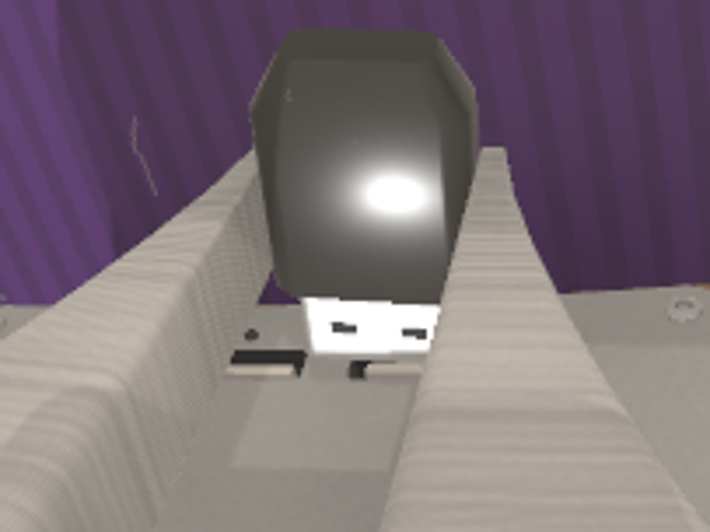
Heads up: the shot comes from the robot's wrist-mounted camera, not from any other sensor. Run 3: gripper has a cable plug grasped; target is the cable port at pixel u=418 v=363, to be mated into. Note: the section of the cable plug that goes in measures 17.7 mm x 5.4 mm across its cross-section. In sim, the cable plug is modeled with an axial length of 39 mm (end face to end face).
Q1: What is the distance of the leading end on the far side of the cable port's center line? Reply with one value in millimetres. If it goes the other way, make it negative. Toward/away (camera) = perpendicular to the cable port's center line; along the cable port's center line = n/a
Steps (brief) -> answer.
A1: Leading end at (386, 347), cable port at (418, 363)
Gap along the axis ≈ 11.0 mm
Pushed straight in, it lands at (406, 413)
Its miss has a component of 45.3 px to the near side
Scale that way ≈ 5.51 px/mm
Offset = 45.3 / 5.51 = 8.2 mm
So: -8.2

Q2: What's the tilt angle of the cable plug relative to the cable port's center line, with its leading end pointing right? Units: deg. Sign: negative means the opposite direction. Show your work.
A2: Leading end at (386, 347)
30 mm back along its center line: (364, 122)
If it were straight, that would be at (325, 126)
The difference has a component of 38.6 px right
At about 10.03 px/mm, that's 38.6 / 10.03 = 3.8 mm
Its rear end leans asin(3.8 / 30) = 7° that way, so its leading end points left
So: -7

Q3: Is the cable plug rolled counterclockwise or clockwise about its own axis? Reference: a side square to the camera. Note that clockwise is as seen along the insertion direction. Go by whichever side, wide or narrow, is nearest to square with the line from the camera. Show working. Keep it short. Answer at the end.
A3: Across its leading end, its midline runs from (311, 341) to (463, 352)
Square to the camera, that would run from (309, 354) to (463, 339)
So it's rolled about 14° clockwise
So: Clockwise

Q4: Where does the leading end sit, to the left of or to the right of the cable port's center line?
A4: Left

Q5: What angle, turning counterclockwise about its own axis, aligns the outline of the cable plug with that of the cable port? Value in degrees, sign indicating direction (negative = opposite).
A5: 0
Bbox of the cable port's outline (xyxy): [345, 344, 491, 380]
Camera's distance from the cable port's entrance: 14.1 cm
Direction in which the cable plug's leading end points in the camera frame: [0.02, 0.90, 0.44]
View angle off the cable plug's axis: 48°
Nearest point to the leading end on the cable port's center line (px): (400, 297)
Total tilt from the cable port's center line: 7°
